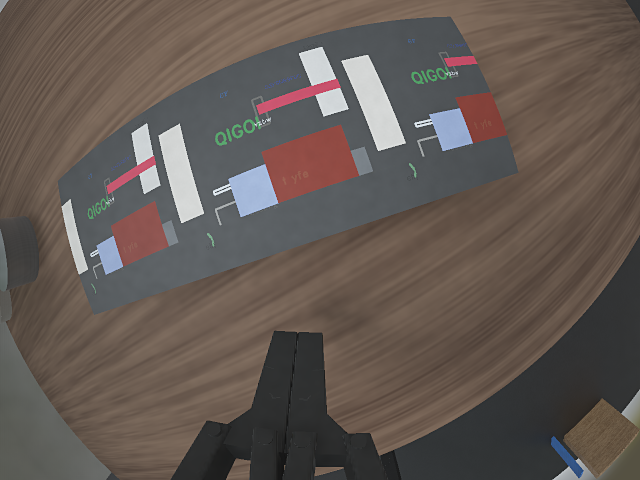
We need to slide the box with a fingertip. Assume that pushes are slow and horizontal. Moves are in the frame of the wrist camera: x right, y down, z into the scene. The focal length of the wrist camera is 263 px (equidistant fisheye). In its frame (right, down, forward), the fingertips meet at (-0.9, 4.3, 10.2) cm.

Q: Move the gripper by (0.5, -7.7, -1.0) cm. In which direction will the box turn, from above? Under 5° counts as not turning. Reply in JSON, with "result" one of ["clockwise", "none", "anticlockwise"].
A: {"result": "anticlockwise"}

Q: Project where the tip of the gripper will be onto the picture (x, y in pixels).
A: (308, 145)

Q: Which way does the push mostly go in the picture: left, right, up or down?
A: up

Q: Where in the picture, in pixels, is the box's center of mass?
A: (250, 163)
